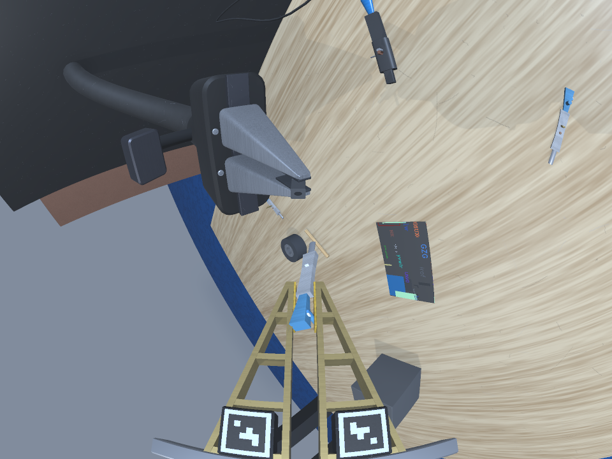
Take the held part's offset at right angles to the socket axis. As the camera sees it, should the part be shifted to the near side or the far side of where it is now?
the near side
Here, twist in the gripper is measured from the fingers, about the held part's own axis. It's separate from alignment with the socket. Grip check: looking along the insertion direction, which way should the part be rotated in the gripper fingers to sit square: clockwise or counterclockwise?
Clockwise
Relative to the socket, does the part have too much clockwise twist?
No.
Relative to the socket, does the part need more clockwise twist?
Yes.
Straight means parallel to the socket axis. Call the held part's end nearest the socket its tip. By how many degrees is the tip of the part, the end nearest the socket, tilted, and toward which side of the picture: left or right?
6° to the right
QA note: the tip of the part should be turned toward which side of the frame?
Left
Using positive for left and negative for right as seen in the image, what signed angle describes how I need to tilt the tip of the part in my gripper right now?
6°
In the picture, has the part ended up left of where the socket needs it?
No
